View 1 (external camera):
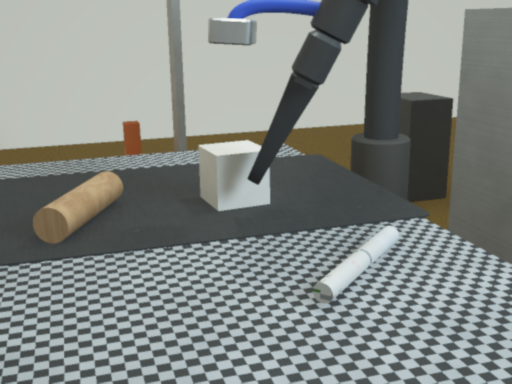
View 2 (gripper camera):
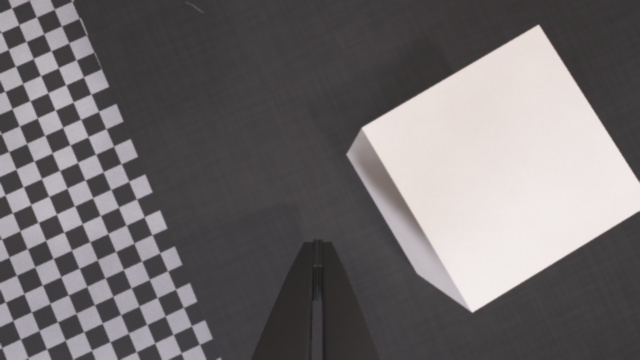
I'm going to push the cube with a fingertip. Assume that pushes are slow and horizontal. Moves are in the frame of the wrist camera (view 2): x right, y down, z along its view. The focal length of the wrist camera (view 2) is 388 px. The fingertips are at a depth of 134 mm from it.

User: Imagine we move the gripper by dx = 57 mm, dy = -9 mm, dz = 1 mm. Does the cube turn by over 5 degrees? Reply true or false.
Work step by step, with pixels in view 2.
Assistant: The push goes from (317, 256) to (481, 230).
In view 2, it goes mostly right.
The center of mass is at (466, 173). Projected to the push's height, it's at (473, 172).
The push's line passes below the center of mass.
Pushing right, below the center of mass, turns it counterclockwise.
Answer: true

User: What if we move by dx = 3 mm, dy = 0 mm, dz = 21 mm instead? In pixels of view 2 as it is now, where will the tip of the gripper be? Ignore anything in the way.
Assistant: (326, 245)

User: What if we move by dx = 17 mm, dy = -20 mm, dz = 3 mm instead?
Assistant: (366, 199)

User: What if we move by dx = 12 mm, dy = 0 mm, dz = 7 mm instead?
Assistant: (350, 252)
